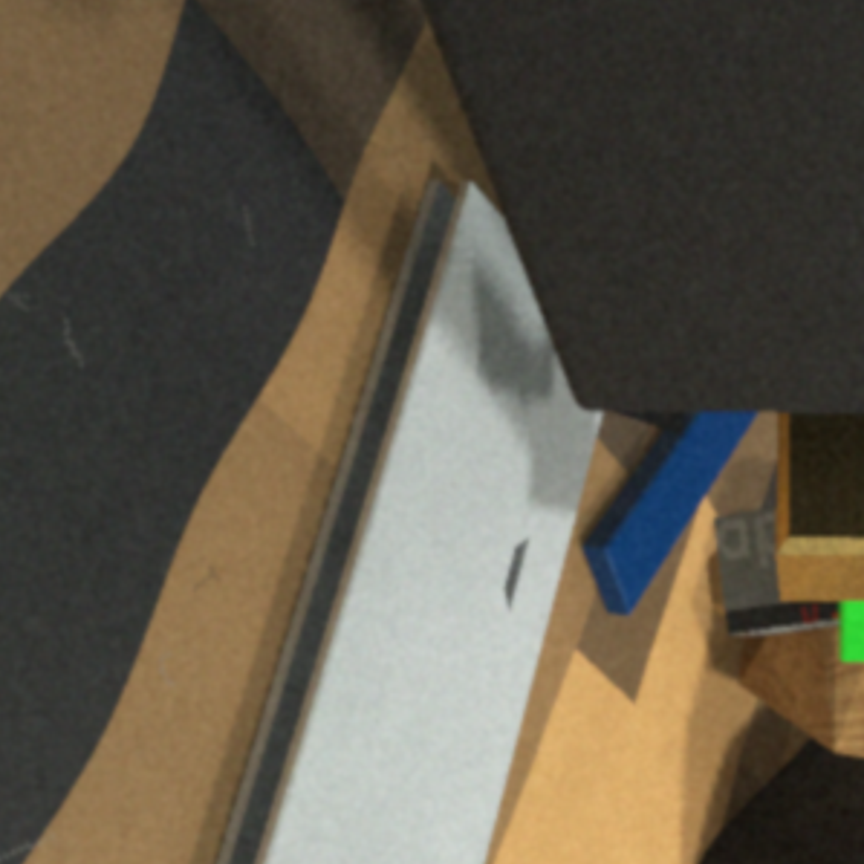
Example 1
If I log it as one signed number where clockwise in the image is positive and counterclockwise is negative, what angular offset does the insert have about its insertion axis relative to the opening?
-18.6°
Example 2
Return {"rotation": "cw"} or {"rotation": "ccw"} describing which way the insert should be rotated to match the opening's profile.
{"rotation": "cw"}
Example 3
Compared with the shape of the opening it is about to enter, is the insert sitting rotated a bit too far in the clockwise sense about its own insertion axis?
No
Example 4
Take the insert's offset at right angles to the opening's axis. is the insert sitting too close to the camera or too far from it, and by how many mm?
too far from the camera, 7 mm
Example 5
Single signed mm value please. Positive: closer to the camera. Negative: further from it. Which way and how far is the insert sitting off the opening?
-7
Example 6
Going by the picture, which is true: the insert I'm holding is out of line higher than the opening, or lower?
higher
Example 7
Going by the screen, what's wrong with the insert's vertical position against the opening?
It's high
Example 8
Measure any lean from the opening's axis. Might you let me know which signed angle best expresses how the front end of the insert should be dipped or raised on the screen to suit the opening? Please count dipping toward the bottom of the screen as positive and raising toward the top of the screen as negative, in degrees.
-13.3°
